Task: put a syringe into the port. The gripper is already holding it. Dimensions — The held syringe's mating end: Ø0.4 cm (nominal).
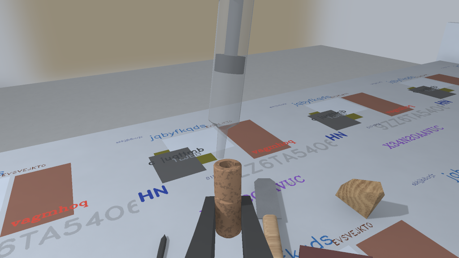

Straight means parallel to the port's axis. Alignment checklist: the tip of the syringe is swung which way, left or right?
left
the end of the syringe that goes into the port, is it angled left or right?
left
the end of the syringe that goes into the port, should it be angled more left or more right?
right
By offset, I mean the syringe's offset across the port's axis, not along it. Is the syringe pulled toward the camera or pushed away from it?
pulled
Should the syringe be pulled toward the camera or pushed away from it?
pushed
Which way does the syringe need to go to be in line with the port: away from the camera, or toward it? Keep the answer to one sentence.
It needs to go away from the camera.
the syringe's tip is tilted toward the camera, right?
yes
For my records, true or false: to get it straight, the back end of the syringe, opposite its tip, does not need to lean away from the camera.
True
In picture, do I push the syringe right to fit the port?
Yes
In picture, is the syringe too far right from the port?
No
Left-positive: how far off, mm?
3 mm
